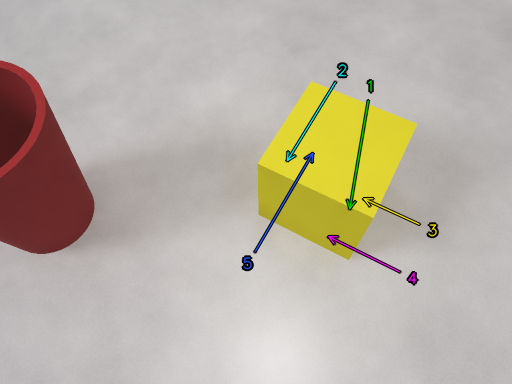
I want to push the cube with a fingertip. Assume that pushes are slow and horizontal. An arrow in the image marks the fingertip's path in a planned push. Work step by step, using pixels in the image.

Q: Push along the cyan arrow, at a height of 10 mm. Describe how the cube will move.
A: Center of mass: (330, 173)
Path: (335, 82) to (287, 160)
Looking along the push, its line passes 26 mm right of the center of mass.
Pushing on the right turns it counterclockwise.
Answer: It slides, and turns counterclockwise by about 25° (seen from above).
